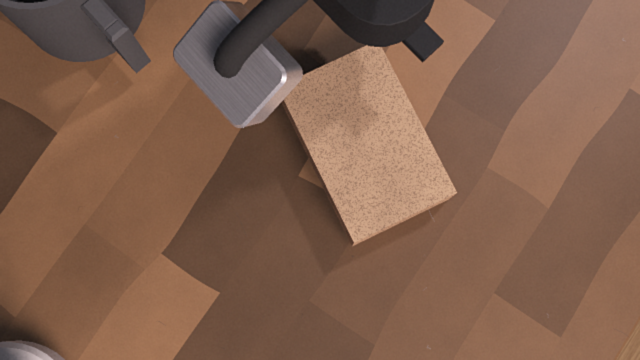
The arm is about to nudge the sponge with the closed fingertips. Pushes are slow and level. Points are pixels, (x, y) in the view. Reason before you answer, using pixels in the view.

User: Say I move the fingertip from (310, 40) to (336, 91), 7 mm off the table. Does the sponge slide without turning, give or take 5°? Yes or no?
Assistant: Center of mass: (364, 144)
The line of the push goes through the center of mass.
That leaves almost no lever to turn it.
Answer: Yes
